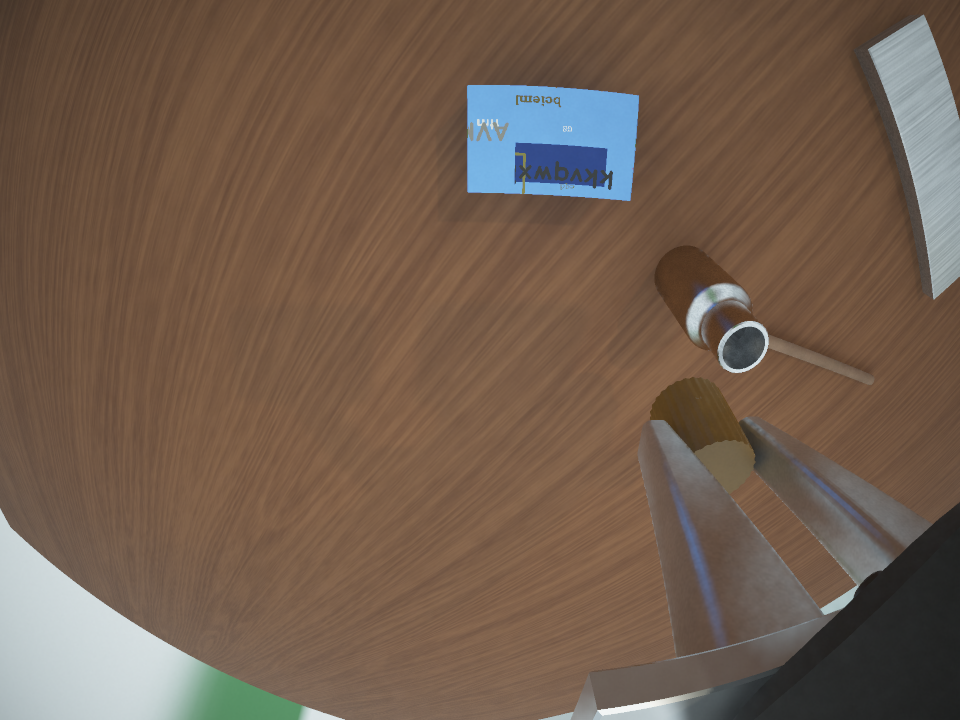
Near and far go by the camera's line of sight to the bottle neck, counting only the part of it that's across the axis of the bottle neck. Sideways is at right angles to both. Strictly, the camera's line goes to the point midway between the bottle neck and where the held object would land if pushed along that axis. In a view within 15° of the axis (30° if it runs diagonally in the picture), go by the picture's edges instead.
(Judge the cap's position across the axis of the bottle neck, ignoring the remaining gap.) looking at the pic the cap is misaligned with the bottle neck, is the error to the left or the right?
to the left
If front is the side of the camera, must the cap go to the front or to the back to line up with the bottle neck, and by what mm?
To the front, 6.3 mm.
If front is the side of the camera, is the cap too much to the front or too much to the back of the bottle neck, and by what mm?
Too much to the back, 6.3 mm.
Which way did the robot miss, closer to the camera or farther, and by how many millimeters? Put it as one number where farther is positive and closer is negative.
+6.3 mm
